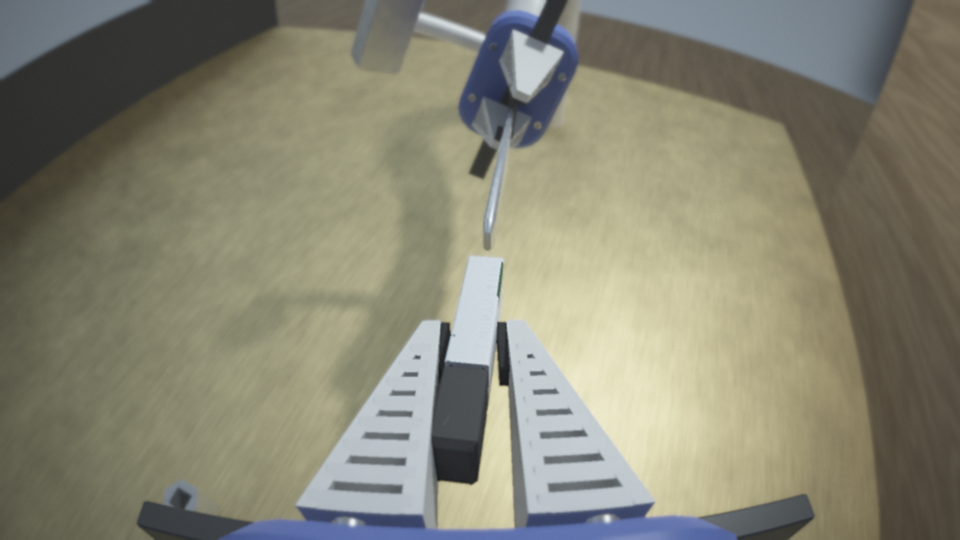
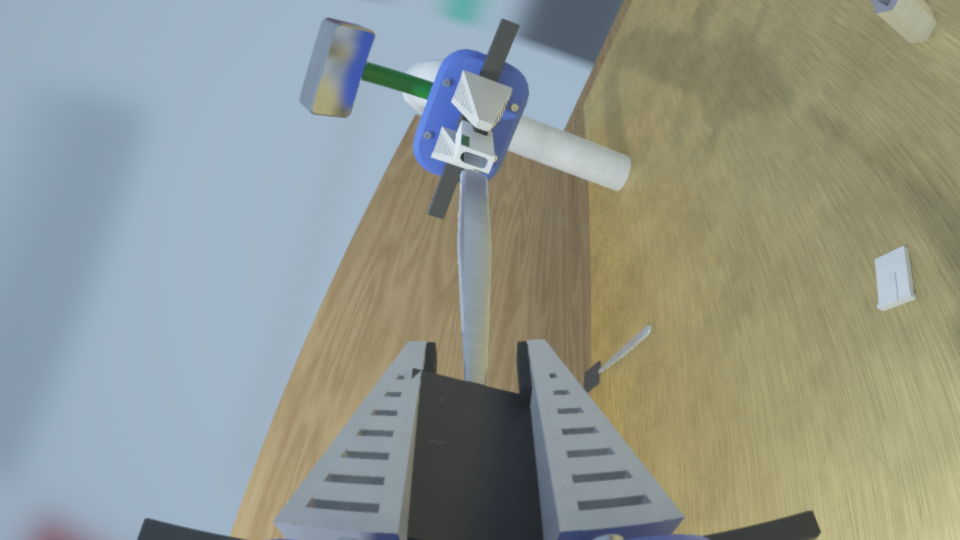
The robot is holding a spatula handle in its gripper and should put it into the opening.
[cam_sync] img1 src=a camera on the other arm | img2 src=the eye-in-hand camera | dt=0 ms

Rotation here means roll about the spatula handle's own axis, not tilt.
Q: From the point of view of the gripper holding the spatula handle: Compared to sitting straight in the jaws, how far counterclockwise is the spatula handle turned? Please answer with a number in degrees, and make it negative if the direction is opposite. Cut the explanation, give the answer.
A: -21
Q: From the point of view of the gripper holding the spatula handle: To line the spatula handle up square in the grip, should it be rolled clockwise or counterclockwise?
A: Counterclockwise
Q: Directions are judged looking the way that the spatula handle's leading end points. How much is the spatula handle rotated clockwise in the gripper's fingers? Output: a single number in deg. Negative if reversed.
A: +21
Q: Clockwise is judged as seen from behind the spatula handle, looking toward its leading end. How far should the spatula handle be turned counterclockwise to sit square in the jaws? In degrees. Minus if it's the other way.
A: +21
